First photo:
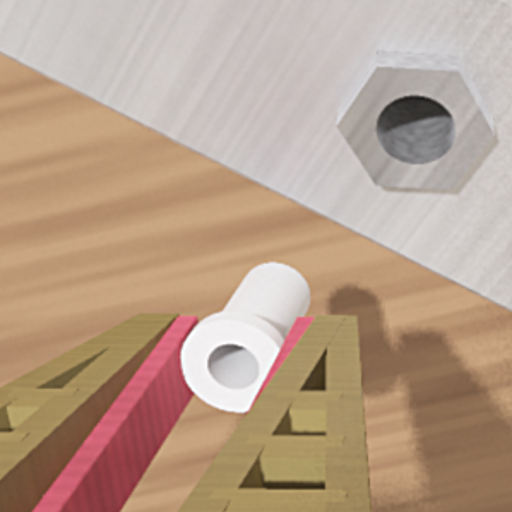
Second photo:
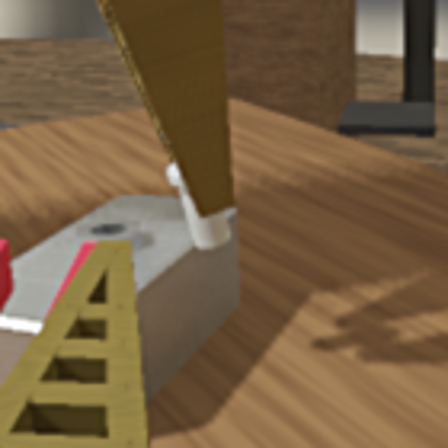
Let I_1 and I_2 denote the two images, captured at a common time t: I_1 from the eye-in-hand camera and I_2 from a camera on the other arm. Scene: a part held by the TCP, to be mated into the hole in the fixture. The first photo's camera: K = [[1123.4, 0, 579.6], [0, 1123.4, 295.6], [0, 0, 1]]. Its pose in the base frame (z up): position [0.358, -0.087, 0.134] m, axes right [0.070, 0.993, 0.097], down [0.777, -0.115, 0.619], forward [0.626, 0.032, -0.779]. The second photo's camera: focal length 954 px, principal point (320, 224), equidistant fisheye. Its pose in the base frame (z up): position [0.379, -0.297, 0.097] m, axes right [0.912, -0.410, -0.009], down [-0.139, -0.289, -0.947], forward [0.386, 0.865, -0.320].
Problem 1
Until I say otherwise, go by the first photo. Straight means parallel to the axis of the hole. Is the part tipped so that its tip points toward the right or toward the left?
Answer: Its tip points toward the right.

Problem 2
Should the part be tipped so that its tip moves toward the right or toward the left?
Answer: Its tip should move toward the left.

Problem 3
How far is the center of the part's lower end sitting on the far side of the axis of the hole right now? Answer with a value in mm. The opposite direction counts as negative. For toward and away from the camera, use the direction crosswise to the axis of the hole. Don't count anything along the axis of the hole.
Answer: 23

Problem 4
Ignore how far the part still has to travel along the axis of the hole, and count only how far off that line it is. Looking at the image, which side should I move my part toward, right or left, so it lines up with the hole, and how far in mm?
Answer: Right, 13 mm

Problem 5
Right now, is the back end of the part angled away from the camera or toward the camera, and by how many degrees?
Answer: Toward the camera, 12 degrees

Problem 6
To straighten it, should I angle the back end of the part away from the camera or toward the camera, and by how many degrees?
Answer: Away from the camera, 12 degrees
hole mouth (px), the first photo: (416, 130)
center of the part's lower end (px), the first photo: (276, 294)
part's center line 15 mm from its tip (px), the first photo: (239, 356)
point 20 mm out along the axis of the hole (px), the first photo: (412, 241)
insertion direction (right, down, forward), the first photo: [-0.10, -0.62, 0.78]
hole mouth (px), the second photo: (109, 229)
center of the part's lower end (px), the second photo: (212, 238)
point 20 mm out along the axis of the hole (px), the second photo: (102, 141)
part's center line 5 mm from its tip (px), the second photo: (207, 217)
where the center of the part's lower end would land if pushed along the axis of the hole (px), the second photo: (213, 243)
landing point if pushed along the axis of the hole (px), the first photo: (277, 288)
